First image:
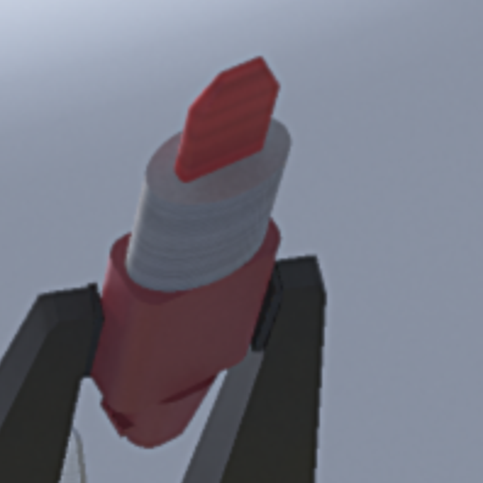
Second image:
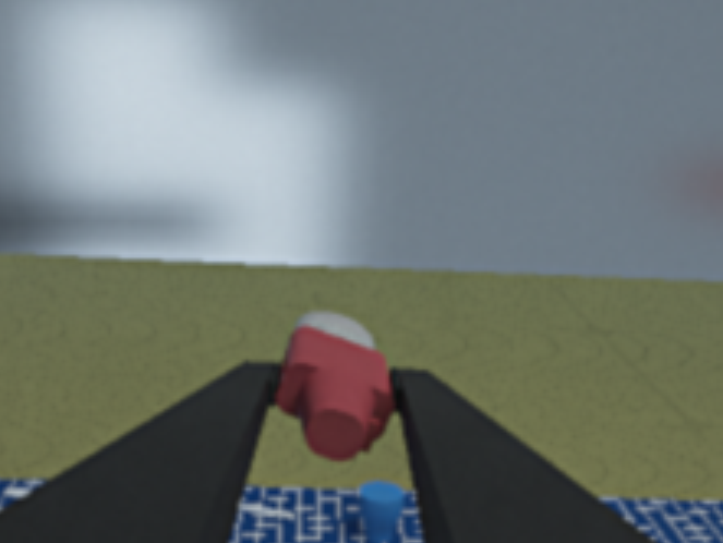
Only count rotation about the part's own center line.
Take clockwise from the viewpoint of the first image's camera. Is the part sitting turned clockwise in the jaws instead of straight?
no
